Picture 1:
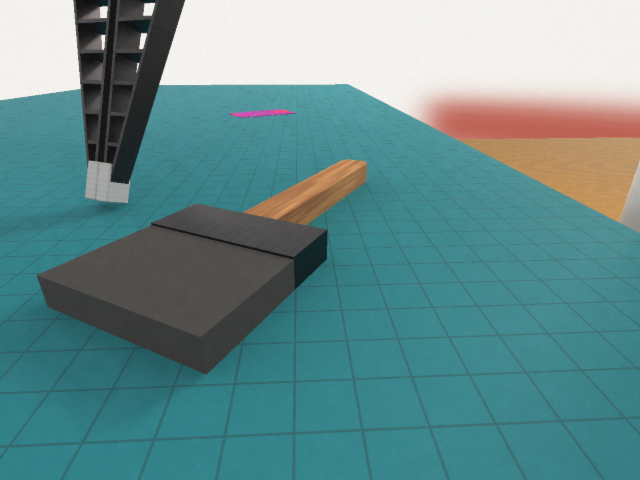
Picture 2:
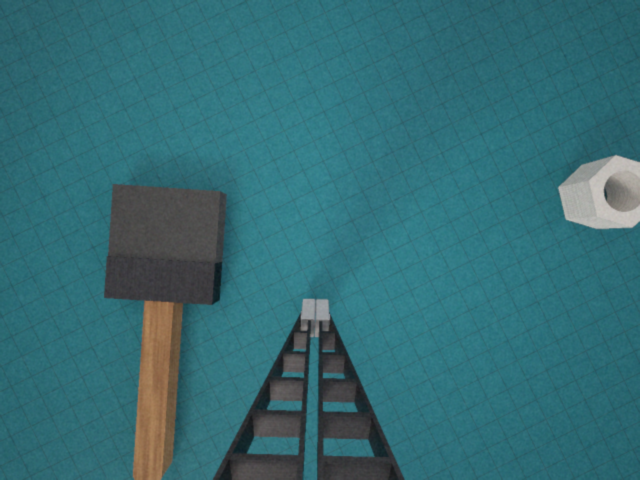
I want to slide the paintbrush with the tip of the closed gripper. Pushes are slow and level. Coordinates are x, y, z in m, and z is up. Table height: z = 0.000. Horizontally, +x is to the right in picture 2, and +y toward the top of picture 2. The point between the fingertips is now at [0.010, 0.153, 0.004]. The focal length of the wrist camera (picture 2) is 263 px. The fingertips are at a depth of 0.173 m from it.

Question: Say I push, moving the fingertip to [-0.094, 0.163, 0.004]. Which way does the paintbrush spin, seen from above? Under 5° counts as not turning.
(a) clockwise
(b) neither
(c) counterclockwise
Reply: b

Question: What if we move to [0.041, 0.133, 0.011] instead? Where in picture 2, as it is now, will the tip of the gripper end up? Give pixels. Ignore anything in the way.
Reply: [365, 341]

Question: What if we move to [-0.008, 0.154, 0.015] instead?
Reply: [287, 309]
